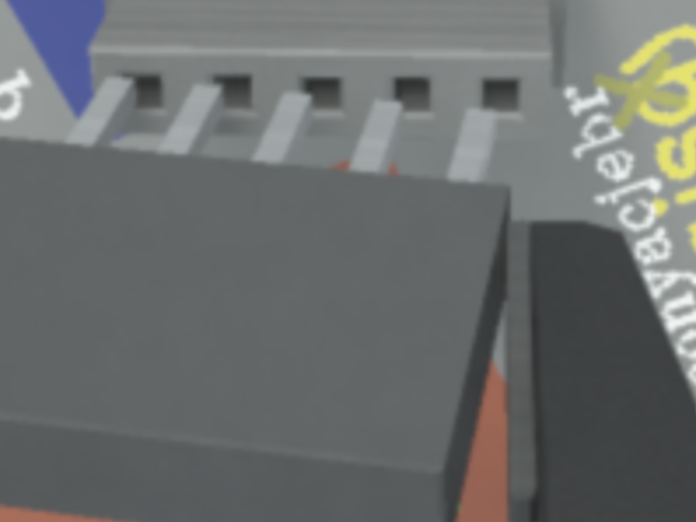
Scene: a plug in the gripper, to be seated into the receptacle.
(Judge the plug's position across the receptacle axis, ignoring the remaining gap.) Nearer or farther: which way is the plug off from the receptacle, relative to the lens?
Nearer

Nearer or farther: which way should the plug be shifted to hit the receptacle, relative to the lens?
Farther

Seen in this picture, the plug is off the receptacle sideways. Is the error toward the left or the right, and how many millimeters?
Toward the left, 2 mm

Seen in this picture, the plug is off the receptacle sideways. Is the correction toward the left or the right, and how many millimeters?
Toward the right, 2 mm

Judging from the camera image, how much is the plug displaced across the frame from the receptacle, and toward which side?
2 mm toward the left

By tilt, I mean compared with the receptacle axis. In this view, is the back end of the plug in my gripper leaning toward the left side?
Yes

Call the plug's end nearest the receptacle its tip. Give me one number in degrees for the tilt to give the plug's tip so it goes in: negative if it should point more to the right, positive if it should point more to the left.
+7.4°

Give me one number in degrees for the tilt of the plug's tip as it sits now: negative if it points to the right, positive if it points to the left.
-7.4°

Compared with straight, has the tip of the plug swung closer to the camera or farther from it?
closer

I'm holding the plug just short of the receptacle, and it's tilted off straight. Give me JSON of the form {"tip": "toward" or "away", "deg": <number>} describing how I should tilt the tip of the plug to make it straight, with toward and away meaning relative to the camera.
{"tip": "away", "deg": 9.3}

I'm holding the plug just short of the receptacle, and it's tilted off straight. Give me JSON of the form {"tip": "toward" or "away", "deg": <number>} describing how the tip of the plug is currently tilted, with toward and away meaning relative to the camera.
{"tip": "toward", "deg": 9.3}
